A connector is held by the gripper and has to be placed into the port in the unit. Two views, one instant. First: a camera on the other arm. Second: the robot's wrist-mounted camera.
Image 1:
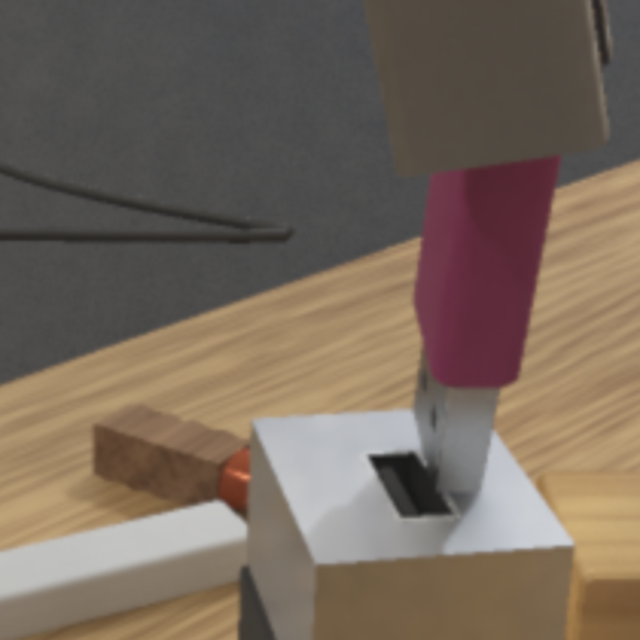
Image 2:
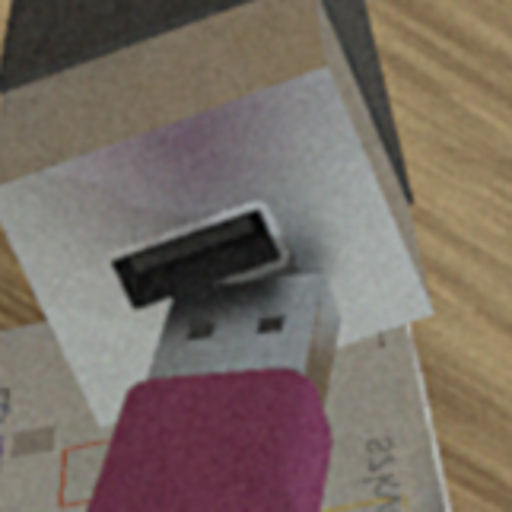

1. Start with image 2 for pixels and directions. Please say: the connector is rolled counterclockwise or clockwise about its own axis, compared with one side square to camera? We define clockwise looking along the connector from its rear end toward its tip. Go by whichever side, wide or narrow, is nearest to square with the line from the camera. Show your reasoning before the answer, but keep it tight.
Across its tip, its midline runs from (182, 311) to (334, 295)
Square to the camera, that would run from (180, 279) to (335, 328)
So it's rolled about 28° counterclockwise
So: Counterclockwise
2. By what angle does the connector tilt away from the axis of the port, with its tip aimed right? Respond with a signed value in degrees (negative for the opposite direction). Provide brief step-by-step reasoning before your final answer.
Tip at (257, 303)
10 mm back along its center line: (234, 395)
If it were straight, that would be at (264, 387)
The difference has a component of 30.9 px left
At about 14.33 px/mm, that's 30.9 / 14.33 = 2.2 mm
Its rear end leans asin(2.2 / 10) = 13° that way, so its tip points right
So: 13
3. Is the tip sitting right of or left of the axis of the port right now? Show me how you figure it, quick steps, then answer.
Tip at (257, 303), port at (196, 259)
Gap along the axis ≈ 1.5 mm
Pushed straight in, it lands at (256, 292)
Its miss has a component of 58.6 px right
Scale that way ≈ 13.25 px/mm
Offset = 58.6 / 13.25 = 4.4 mm
So: Right
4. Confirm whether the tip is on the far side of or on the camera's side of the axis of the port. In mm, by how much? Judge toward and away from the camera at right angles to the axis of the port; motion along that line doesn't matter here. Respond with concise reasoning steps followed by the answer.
Image 2: tip at (257, 303), port at (196, 259)
Image 1: tip at (445, 450), port at (408, 484)
Let g be the gap along the axis, d the offset away from image 2's camera, and s the offset to the right in image 2
s ≈ 4.4 mm
In image 2 it looks 3.2 mm out along the axis: 0.54 g + 0.84 d - 0.02 s = 3.2
In image 1 it looks 3.3 mm out along the axis: 0.89 g - 0.01 d + 0.46 s = 3.3
Solving: g = 1.5 mm, d = 3.0 mm
So: 3.0 mm to the far side
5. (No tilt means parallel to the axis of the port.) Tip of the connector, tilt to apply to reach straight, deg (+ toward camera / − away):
-4°
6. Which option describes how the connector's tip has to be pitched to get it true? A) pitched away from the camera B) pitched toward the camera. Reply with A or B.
A
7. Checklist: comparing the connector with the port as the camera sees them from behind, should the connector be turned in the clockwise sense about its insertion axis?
No
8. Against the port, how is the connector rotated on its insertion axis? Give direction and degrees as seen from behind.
Clockwise 6°
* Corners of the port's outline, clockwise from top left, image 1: (365, 455), (415, 451), (454, 515), (401, 519)
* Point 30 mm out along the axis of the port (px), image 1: (432, 157)
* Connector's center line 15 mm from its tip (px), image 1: (468, 313)
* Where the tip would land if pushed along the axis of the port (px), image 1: (444, 464)
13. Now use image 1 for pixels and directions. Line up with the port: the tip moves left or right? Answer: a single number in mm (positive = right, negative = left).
-3.0
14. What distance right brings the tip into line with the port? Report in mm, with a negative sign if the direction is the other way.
-3.0
